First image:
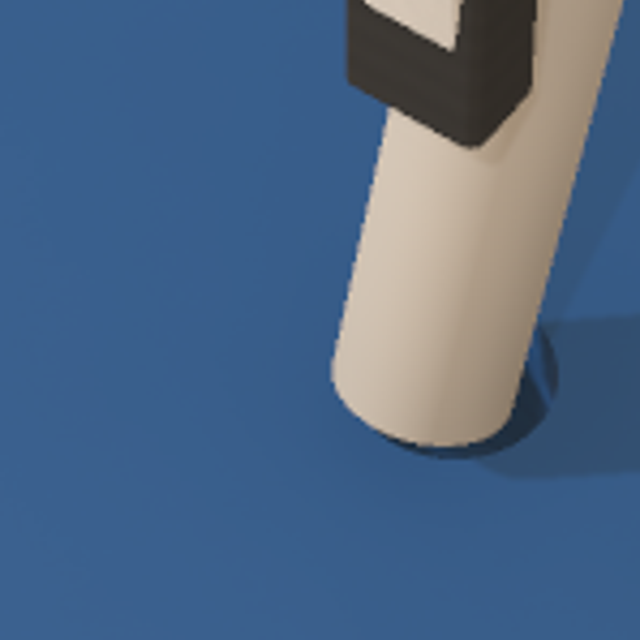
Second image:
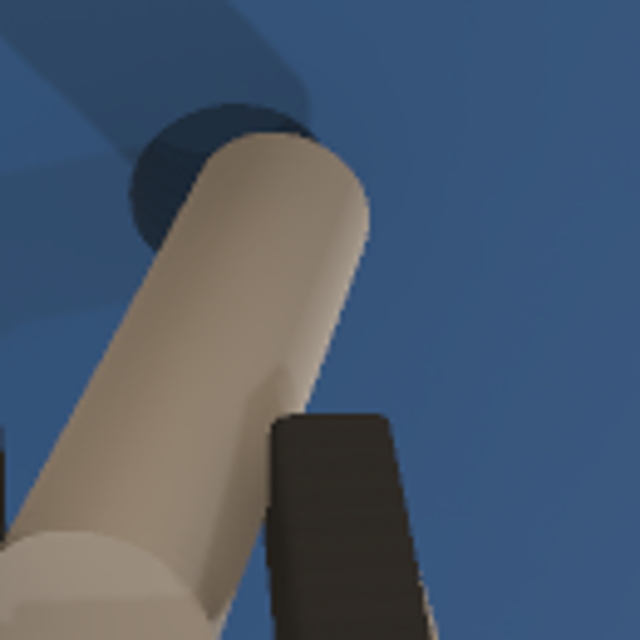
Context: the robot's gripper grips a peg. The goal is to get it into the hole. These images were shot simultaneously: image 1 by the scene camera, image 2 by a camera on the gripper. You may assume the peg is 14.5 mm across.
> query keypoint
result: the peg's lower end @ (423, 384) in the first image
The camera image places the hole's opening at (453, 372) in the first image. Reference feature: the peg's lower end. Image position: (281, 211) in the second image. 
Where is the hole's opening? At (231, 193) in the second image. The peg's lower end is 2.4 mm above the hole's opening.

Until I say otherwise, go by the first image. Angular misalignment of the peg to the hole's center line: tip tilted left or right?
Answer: Left
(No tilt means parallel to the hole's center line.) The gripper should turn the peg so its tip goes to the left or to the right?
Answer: So the tip goes to the right.
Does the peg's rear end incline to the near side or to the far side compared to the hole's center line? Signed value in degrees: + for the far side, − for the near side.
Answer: +14.8
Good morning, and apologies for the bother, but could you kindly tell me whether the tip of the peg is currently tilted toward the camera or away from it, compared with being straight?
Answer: Toward
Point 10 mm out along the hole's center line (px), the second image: (241, 260)
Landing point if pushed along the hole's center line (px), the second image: (278, 196)
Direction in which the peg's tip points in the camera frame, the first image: [-0.24, 0.65, 0.72]
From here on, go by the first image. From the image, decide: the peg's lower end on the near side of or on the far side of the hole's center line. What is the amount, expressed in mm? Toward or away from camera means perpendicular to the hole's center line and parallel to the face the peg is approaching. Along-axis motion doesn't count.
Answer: Near side, 3 mm
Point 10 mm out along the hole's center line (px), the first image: (454, 294)
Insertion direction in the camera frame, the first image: [-0.06, 0.45, 0.89]
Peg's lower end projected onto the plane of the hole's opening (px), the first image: (422, 402)
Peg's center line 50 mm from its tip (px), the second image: (99, 613)
